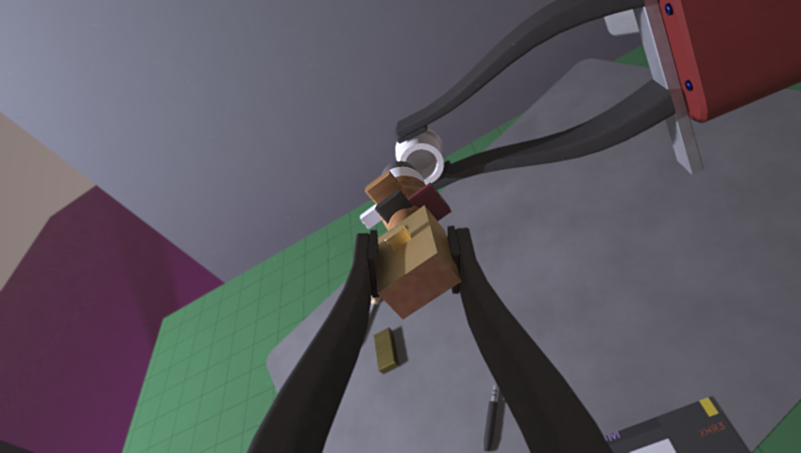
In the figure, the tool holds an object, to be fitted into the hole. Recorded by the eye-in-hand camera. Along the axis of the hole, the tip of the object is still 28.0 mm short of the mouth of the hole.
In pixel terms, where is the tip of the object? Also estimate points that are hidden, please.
(399, 176)
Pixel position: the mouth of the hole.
(421, 164)
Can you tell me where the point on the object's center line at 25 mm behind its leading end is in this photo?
(403, 198)
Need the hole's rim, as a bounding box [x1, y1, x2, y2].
[404, 149, 437, 180]
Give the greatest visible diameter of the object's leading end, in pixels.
31
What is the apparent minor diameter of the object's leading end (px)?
29
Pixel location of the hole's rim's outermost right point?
(437, 163)
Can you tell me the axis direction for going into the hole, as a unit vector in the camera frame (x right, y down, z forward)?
[0.00, -0.47, 0.88]
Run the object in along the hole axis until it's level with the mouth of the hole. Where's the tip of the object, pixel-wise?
(399, 154)
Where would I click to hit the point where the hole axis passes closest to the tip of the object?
(423, 187)
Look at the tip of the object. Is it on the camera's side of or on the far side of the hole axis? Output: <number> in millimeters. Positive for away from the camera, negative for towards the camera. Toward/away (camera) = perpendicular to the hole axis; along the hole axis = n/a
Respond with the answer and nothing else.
-6
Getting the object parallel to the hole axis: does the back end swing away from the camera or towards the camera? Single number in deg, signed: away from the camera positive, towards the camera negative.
1
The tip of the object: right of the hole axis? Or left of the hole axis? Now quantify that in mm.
10 mm left
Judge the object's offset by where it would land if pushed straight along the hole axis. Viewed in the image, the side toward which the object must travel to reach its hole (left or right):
Right
